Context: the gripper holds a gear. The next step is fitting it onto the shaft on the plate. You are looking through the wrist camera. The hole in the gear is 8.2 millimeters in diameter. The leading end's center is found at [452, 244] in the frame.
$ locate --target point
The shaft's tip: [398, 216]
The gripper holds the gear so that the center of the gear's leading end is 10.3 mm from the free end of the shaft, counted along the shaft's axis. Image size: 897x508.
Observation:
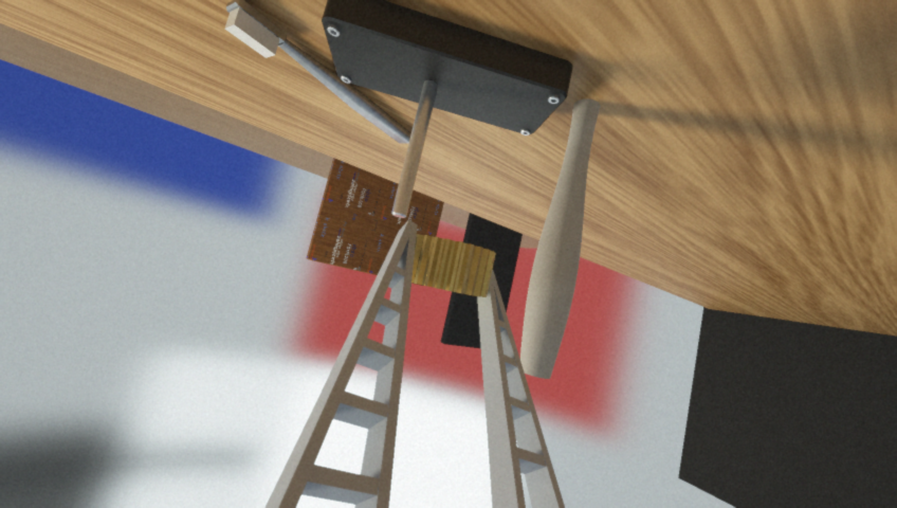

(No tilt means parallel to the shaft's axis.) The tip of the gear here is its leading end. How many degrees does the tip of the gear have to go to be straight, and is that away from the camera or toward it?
2.1°, away from the camera

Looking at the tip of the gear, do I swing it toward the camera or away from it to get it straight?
Away

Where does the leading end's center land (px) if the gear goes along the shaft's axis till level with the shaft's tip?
[457, 220]

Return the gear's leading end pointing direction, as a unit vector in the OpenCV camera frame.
[0.21, -0.98, 0.07]

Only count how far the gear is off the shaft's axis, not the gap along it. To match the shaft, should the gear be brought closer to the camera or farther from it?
Farther

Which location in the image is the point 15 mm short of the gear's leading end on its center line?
[444, 279]

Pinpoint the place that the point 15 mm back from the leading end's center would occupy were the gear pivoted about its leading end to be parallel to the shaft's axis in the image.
[443, 279]
